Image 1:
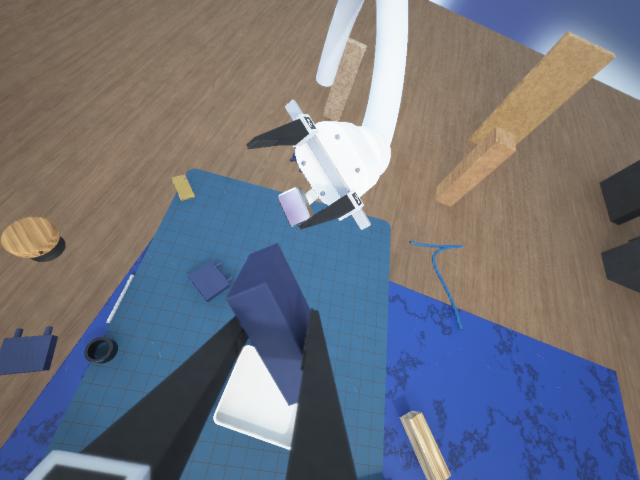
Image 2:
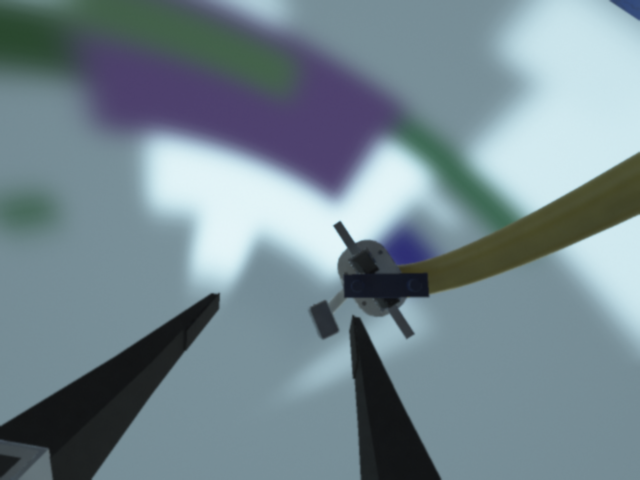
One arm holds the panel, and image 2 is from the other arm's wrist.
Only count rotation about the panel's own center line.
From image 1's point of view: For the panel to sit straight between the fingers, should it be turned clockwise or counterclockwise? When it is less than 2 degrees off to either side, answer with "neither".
clockwise
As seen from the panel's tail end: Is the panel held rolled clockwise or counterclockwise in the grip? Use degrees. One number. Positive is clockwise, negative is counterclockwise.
-30.9
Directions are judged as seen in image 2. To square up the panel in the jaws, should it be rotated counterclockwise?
yes
